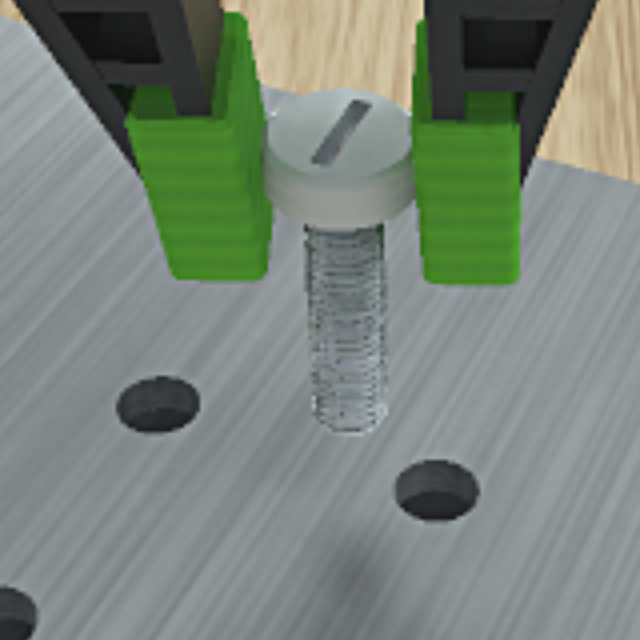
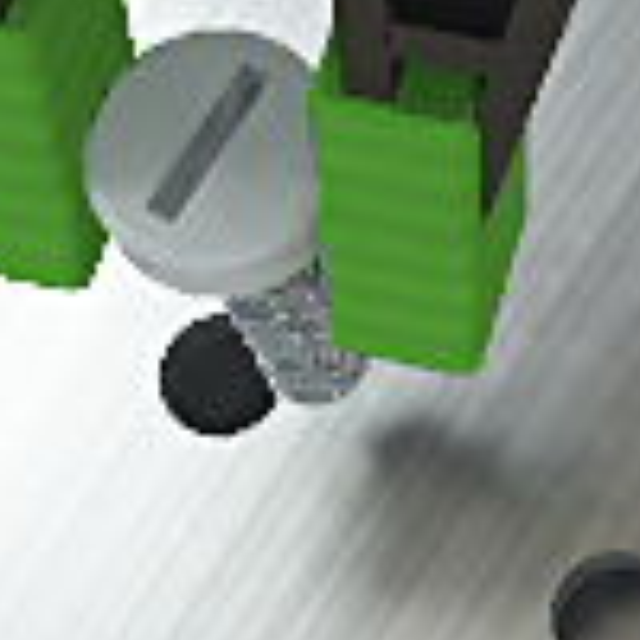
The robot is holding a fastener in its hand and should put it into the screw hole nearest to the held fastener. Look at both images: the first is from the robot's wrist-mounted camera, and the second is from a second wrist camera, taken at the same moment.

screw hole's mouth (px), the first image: (436, 490)
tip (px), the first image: (349, 411)
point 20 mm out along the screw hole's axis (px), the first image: (441, 310)
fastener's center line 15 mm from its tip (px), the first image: (345, 274)
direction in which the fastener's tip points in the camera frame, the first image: [-0.06, 0.72, 0.69]
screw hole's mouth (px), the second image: (221, 374)
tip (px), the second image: (316, 355)
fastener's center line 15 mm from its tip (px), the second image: (264, 253)
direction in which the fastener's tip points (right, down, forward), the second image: [0.08, 0.31, 0.95]
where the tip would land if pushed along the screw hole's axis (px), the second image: (344, 399)
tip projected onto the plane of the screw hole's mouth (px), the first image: (351, 486)
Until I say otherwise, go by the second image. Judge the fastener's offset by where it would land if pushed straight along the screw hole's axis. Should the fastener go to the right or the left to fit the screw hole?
It should go to the left.
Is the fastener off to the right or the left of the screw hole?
It's off to the right.
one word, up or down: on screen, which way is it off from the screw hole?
down
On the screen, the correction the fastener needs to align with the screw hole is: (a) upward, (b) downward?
(a) upward
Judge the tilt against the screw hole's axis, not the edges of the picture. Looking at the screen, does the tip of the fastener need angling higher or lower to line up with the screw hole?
Higher
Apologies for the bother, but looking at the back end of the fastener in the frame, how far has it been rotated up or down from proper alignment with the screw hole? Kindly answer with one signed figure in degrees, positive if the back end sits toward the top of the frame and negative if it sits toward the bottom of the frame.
+2°
